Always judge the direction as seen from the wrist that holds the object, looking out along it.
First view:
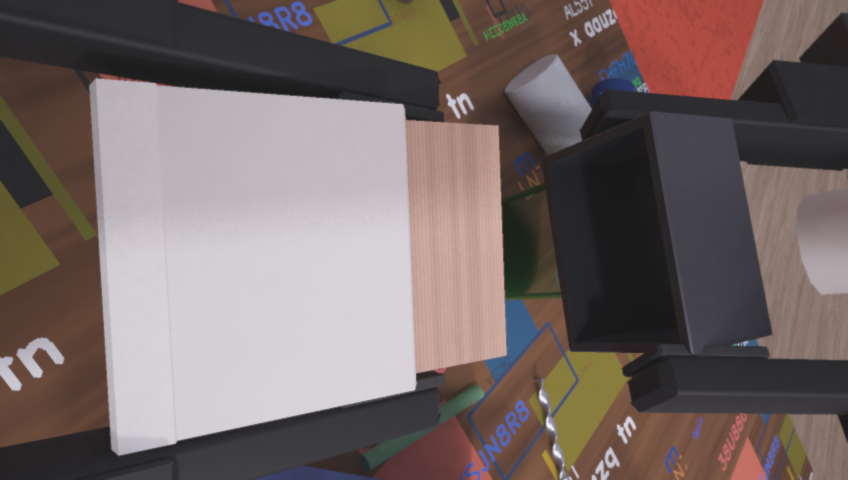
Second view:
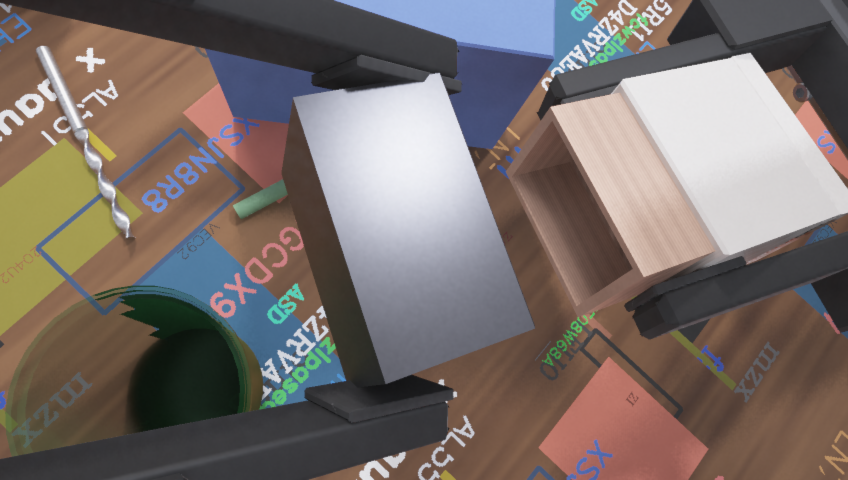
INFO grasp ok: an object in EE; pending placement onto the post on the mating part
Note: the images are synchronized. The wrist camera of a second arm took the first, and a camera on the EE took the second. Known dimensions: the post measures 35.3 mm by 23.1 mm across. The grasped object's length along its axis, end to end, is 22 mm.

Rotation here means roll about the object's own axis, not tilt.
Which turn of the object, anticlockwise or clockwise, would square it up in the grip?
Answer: clockwise
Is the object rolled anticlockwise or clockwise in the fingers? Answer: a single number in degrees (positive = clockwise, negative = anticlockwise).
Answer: -17
